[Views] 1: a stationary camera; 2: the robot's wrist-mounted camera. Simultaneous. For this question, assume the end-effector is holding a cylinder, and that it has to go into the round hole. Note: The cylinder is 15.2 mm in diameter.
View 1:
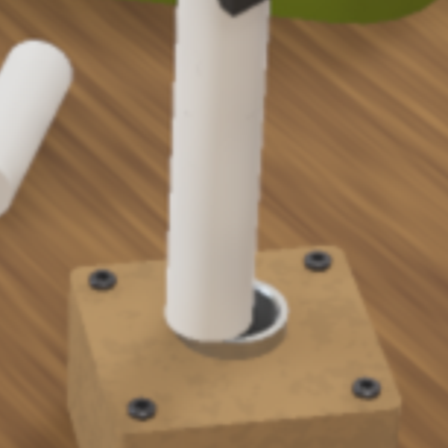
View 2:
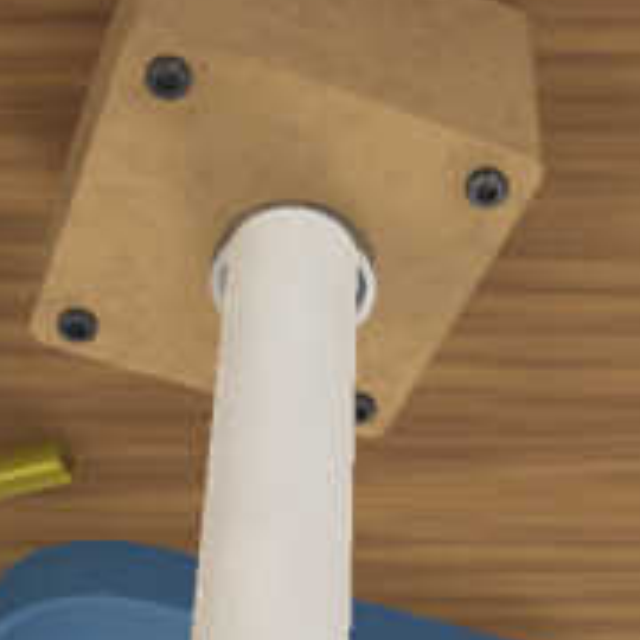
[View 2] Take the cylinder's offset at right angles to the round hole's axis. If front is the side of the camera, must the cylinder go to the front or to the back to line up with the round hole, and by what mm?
To the back, 4.7 mm.
